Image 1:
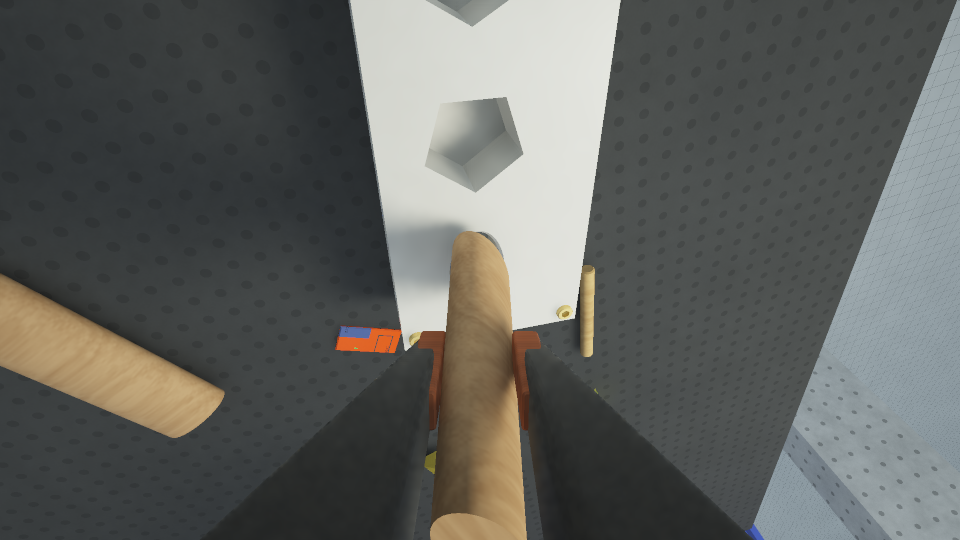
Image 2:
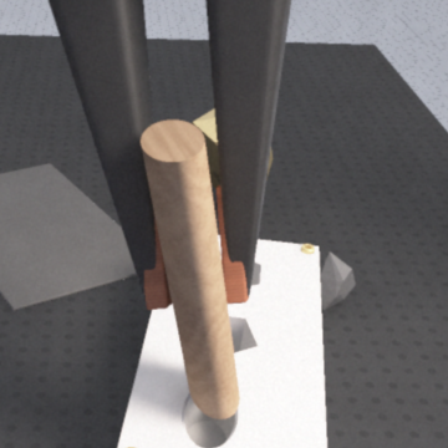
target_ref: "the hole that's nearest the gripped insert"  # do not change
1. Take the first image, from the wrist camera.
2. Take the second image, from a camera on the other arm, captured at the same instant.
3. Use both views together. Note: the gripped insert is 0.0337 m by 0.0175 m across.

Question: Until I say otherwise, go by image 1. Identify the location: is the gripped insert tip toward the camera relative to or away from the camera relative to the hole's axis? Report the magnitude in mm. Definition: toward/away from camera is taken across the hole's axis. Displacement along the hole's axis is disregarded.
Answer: toward, 6.1 mm

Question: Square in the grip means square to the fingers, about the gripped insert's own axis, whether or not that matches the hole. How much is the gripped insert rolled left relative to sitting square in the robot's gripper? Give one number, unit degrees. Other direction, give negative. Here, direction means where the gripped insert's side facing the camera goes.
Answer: 20.4

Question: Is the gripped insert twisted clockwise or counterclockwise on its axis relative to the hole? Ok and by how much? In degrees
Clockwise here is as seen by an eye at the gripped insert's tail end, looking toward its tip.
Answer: counterclockwise, 19.4°

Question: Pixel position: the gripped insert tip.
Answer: x=481, y=269

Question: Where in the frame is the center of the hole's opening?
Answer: x=477, y=273

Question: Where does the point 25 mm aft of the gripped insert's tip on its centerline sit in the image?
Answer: x=481, y=318

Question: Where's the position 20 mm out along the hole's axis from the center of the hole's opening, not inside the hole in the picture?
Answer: x=491, y=308

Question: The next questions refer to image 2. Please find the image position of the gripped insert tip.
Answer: x=213, y=390

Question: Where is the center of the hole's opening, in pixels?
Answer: x=210, y=413

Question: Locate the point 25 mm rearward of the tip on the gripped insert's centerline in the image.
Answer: x=204, y=335

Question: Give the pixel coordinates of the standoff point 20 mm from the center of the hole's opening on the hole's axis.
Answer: x=217, y=372

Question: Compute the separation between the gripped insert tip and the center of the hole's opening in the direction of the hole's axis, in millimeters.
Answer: 6.1 mm

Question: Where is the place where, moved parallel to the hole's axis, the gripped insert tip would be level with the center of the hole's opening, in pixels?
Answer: x=211, y=402

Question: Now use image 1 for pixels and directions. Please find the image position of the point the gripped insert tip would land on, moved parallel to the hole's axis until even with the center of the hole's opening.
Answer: x=477, y=259
